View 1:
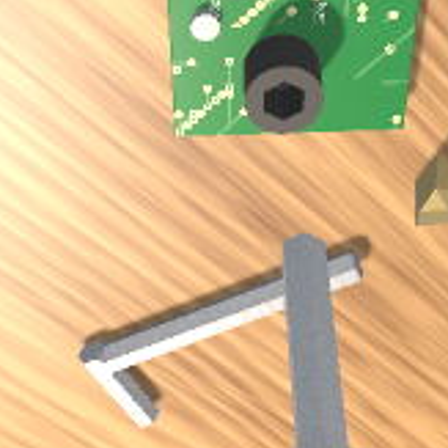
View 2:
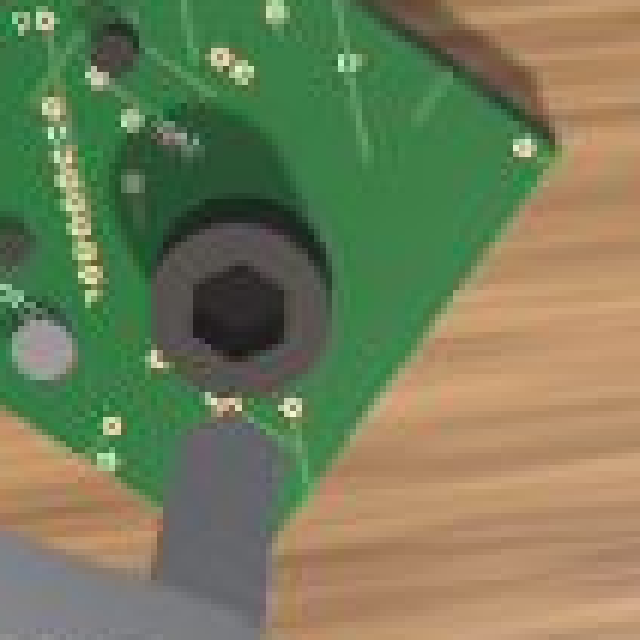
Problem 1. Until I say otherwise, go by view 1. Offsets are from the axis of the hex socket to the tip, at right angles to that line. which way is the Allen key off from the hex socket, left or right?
right
